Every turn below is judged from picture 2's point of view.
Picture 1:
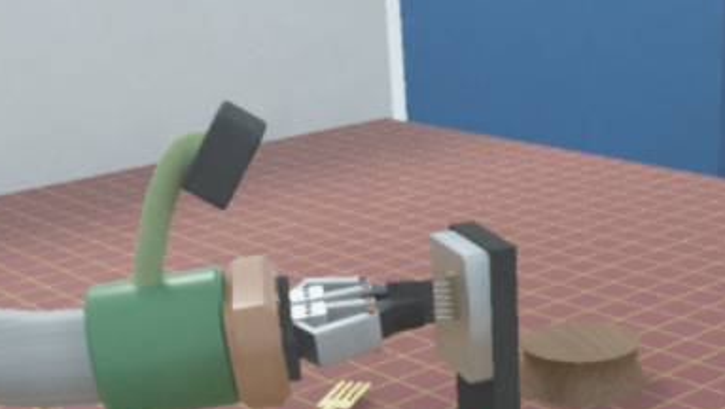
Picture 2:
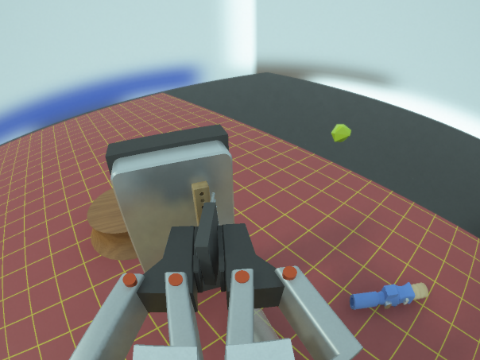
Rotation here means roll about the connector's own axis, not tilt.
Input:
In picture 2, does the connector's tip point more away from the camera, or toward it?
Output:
Away
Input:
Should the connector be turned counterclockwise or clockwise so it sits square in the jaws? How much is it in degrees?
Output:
Clockwise, 4 degrees
